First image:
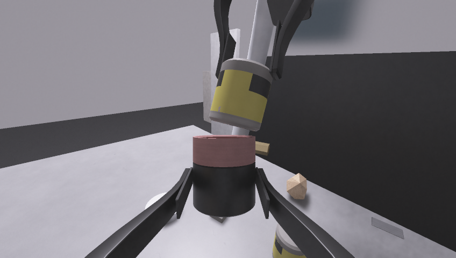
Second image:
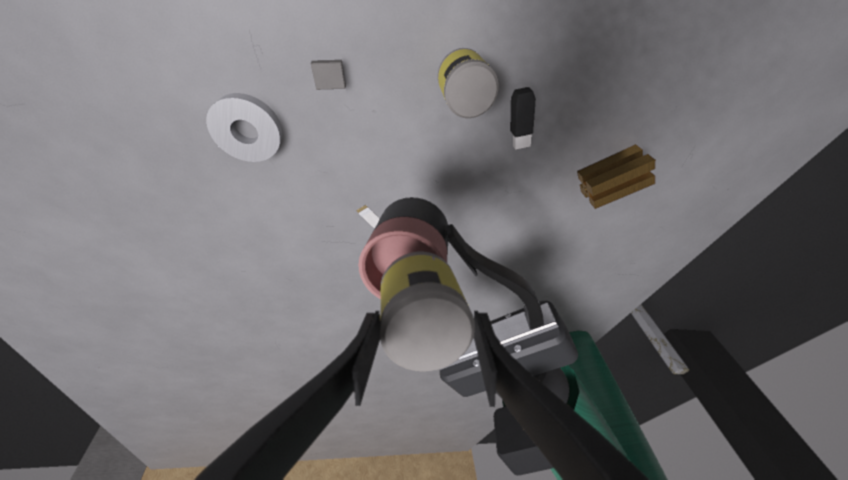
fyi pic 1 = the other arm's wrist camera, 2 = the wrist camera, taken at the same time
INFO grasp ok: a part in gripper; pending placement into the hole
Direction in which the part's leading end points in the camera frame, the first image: [-0.25, 0.97, 0.02]
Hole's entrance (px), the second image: x=402, y=271
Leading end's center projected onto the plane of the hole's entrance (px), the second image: x=419, y=275
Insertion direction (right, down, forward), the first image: [0.00, 1.00, 0.01]
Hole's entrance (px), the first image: x=224, y=136
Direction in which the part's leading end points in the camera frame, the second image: [-0.12, -0.35, 0.93]
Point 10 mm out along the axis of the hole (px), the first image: x=224, y=122
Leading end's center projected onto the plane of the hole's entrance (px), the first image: x=233, y=136
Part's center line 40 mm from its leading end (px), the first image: x=247, y=70
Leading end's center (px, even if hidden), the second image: x=418, y=284

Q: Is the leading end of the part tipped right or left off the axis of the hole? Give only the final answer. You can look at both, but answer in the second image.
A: Left

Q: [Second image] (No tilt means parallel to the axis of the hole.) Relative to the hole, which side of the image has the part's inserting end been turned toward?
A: Left
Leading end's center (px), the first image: x=233, y=125
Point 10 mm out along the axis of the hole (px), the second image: x=399, y=282

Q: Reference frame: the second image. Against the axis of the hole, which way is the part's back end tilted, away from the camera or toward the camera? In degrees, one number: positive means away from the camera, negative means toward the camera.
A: -10
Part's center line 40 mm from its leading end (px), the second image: x=428, y=334
